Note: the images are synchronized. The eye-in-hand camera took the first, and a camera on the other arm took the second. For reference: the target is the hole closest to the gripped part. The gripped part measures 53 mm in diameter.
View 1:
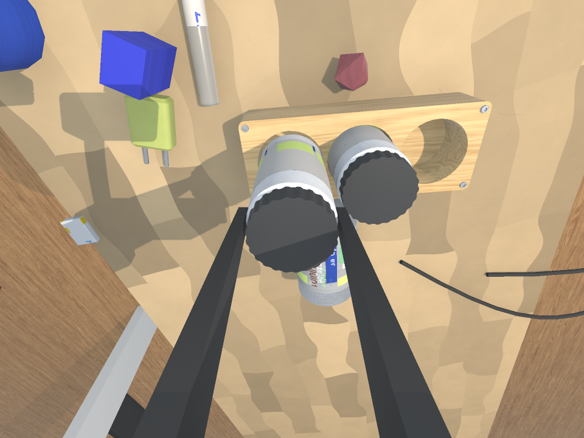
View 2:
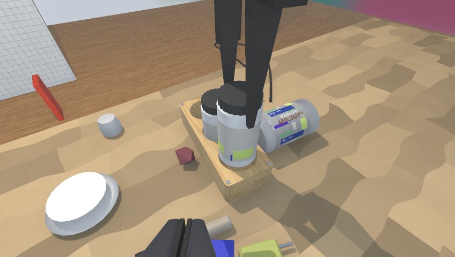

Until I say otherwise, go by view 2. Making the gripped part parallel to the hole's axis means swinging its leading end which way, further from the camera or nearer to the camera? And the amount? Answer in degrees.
0°
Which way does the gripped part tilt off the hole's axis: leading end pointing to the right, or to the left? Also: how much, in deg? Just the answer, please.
0°
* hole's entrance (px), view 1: [290, 164]
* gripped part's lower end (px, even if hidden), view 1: [291, 165]
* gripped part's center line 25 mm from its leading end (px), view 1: [291, 177]
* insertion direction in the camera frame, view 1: [0.00, -0.55, 0.84]
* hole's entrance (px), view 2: [237, 154]
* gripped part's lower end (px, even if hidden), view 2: [237, 152]
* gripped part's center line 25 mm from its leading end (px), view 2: [237, 140]
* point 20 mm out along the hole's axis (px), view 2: [238, 145]
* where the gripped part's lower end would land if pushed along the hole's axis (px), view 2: [237, 154]
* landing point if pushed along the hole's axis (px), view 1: [291, 163]
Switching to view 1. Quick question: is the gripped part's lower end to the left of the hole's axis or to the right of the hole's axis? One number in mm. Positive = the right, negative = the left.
1
